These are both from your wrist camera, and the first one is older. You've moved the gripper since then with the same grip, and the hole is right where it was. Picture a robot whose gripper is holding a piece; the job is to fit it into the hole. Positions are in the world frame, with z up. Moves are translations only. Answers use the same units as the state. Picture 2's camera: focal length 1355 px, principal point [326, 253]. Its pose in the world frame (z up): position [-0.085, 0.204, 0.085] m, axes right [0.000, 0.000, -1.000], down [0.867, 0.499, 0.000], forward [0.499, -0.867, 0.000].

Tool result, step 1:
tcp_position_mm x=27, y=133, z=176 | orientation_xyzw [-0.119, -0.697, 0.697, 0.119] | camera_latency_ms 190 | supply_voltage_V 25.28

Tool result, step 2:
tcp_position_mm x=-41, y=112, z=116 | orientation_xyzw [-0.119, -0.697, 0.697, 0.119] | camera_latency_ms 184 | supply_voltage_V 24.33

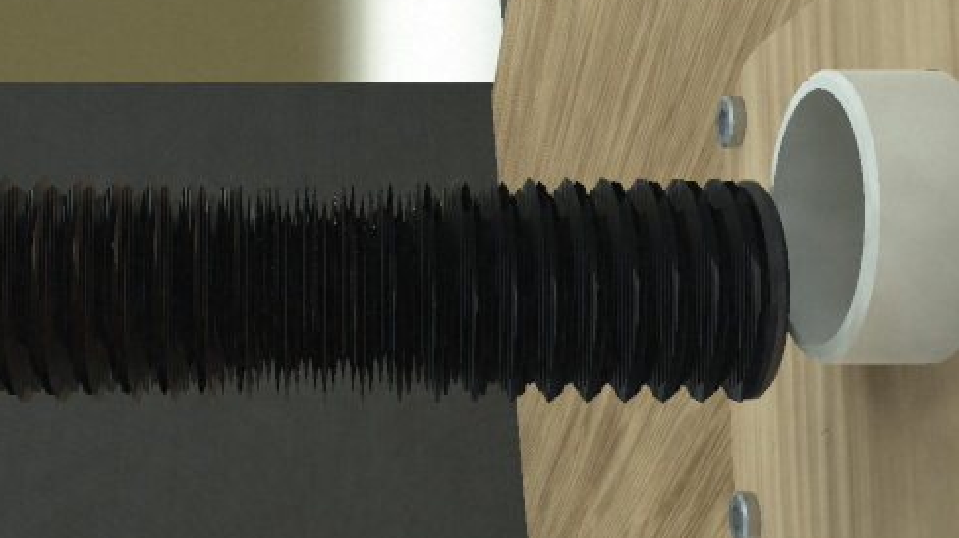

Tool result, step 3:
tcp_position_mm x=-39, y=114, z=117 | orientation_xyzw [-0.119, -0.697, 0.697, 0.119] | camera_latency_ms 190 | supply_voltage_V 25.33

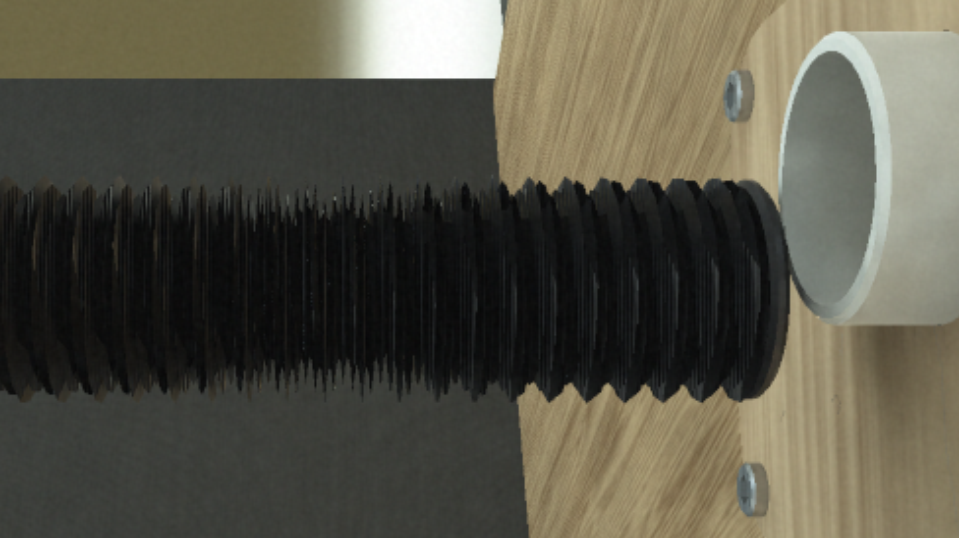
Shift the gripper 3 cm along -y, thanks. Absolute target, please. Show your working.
Now at x=-39, y=114, z=117
Move by x=0, y=-30, z=0
x: -39 + 0 = -39
y: 114 - 30 = 84
z: 117 + 0 = 117
So: x=-39, y=84, z=117
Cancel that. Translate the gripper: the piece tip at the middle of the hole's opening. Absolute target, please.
x=-49, y=117, z=115
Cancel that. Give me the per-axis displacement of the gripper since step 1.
x=-66, y=-19, z=-59
